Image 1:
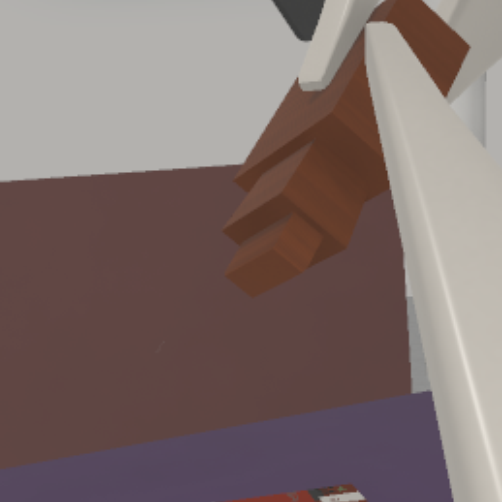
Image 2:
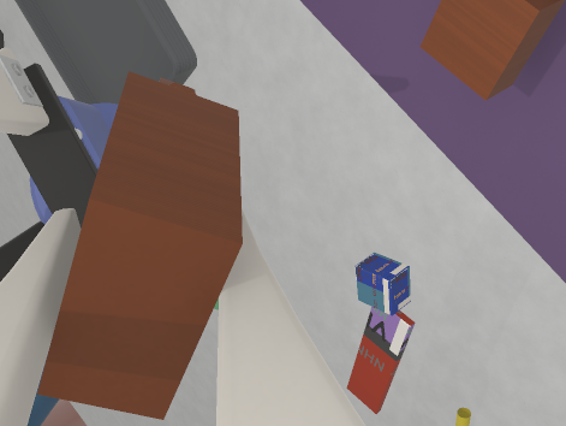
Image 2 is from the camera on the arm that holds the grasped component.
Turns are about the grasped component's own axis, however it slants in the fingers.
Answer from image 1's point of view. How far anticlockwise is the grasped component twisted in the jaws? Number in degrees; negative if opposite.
25
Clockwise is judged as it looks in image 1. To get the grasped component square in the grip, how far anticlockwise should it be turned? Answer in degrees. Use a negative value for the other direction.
-25
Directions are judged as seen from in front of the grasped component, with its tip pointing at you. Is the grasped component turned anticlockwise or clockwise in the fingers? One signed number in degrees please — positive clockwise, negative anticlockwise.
-25
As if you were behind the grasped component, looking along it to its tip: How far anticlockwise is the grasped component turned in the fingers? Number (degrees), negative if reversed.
-25
